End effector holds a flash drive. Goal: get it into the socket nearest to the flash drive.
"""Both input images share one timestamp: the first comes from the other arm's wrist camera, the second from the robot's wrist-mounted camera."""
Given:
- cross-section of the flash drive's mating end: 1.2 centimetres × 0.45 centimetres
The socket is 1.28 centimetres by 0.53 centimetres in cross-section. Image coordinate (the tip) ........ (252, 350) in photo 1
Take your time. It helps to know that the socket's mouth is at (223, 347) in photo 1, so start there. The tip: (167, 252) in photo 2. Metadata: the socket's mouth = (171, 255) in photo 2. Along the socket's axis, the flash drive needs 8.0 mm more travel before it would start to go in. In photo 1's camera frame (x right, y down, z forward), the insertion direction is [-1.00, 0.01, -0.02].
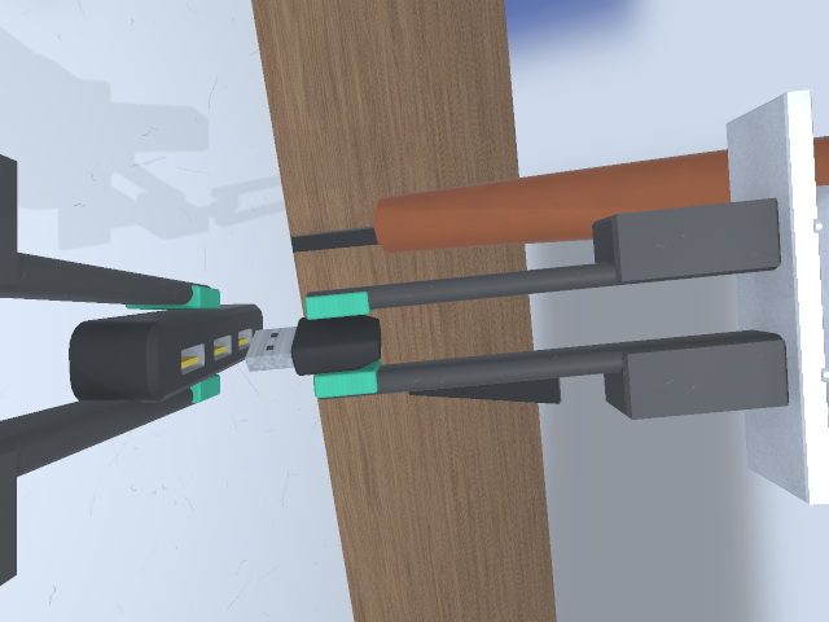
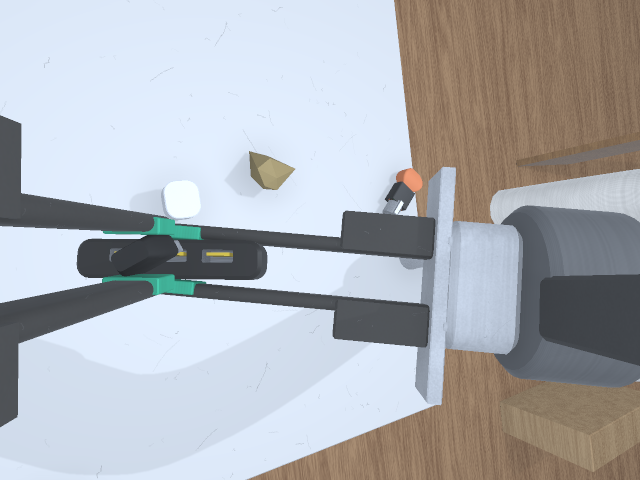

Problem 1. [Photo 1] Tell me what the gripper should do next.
Swing the flash drive's tail end 5 degrees down in the image and 3 degrees farther from the camera, pivoting on its tip. Turn it 30 degrees clockwise, as seen from its tail end. Shift the flash drive 0.9 mm up in the image and 1.6 mm farther from the camera. Then push it straight in.

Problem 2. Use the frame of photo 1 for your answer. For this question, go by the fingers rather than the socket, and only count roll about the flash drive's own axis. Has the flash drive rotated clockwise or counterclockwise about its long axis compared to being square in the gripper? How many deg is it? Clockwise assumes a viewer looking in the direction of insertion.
counterclockwise, 30 degrees

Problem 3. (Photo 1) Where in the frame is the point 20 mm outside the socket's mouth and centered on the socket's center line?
(300, 346)

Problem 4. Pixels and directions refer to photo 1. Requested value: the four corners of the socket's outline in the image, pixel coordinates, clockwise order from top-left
(213, 340), (231, 334), (231, 353), (214, 361)

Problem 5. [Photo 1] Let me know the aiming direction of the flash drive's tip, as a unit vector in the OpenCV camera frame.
[-0.99, 0.10, 0.03]

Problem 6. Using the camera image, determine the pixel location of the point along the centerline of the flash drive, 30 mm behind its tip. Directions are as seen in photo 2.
(133, 255)

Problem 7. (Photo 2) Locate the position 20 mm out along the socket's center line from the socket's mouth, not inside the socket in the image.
(149, 252)

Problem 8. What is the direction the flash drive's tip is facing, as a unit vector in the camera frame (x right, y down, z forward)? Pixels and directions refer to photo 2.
[-0.02, 0.00, 1.00]

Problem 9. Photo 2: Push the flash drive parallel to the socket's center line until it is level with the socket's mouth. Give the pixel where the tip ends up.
(175, 253)

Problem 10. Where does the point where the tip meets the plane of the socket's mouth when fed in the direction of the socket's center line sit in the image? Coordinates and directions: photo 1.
(221, 350)

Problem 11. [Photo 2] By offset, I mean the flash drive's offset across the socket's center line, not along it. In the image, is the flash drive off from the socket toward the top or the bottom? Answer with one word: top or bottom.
top

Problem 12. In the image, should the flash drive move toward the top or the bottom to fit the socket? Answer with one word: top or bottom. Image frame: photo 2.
bottom
